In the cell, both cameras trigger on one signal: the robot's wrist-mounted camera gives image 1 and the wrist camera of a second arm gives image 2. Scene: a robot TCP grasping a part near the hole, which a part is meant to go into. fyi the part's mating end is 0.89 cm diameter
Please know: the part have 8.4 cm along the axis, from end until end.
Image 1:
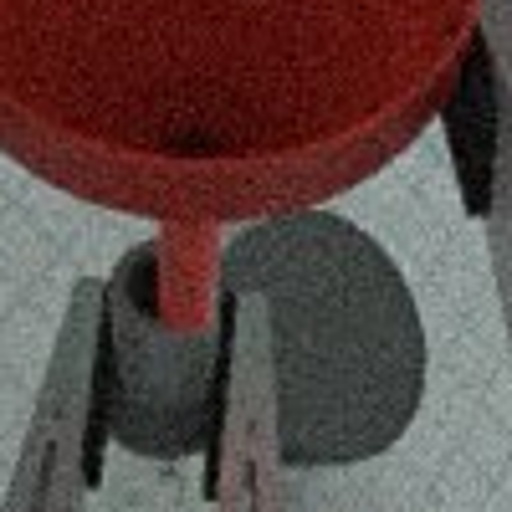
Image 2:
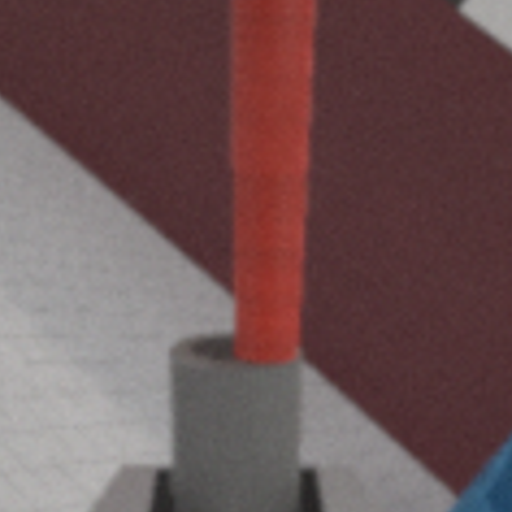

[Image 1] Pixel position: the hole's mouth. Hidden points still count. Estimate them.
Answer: (163, 285)
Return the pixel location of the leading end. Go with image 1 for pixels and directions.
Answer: (186, 310)
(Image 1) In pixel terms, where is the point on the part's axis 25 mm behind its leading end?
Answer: (190, 221)
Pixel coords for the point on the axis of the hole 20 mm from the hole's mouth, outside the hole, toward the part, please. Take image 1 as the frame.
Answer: (160, 218)
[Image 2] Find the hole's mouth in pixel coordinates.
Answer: (235, 348)
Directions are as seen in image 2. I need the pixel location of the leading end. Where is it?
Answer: (266, 354)
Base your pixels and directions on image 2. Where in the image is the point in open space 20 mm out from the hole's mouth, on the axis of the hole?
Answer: (233, 176)
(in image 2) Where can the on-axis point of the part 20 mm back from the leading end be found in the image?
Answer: (269, 178)
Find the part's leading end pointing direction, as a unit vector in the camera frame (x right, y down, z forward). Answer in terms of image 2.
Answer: [-0.01, 0.93, 0.37]
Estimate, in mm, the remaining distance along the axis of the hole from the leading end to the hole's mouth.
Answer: 0.3 mm
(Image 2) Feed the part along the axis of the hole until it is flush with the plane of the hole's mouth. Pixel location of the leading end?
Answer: (266, 357)
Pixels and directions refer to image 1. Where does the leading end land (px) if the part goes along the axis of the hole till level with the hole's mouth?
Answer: (186, 311)
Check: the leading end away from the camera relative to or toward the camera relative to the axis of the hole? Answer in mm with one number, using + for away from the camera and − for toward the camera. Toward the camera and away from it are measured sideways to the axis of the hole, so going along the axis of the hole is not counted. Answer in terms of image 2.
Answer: -3.6
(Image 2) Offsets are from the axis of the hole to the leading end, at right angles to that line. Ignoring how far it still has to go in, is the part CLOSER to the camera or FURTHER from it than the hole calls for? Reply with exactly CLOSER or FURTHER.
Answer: CLOSER
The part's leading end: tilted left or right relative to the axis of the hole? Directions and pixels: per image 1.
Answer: left
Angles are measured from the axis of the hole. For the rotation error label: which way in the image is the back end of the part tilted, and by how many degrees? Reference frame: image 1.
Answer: Right, 2°
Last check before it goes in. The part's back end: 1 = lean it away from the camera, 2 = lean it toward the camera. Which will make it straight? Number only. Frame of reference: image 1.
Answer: 2
